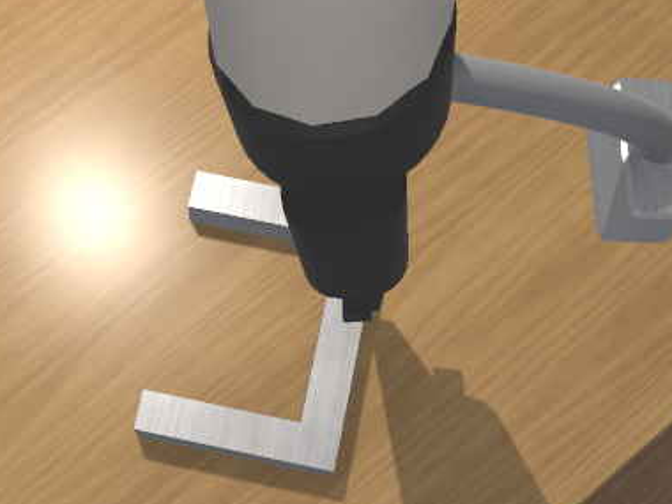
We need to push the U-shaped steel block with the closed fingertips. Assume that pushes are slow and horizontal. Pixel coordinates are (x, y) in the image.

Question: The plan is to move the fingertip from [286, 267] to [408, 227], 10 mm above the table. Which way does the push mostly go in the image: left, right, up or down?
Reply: right

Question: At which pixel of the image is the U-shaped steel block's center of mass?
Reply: [287, 326]

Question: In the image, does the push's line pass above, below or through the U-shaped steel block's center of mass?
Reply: Above it

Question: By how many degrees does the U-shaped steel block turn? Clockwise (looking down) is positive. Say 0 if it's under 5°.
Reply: 17
